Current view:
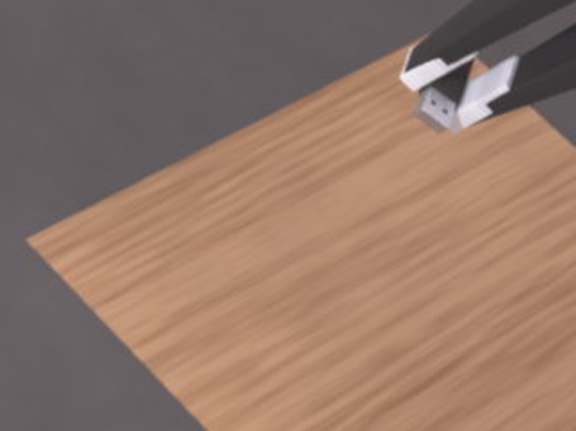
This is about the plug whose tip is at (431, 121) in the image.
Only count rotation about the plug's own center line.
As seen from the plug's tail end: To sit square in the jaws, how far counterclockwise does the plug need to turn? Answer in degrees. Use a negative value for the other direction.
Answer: 9
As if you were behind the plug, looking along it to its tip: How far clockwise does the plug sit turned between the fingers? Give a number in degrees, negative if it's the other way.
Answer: 9
